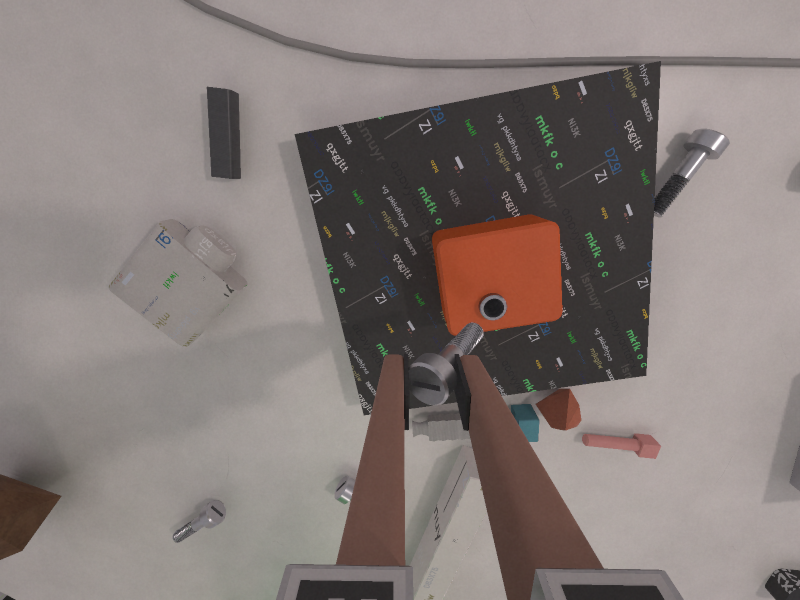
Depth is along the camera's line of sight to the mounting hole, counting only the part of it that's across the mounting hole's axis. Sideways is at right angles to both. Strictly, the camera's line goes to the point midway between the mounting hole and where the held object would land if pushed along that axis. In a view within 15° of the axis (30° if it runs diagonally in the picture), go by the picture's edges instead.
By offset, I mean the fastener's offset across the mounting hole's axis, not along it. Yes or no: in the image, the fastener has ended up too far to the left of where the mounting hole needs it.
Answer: Yes

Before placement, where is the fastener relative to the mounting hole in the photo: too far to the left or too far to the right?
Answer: It's too far to the left.

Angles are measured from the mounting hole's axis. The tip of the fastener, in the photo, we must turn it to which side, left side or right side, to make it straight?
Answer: left

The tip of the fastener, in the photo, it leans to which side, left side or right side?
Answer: right
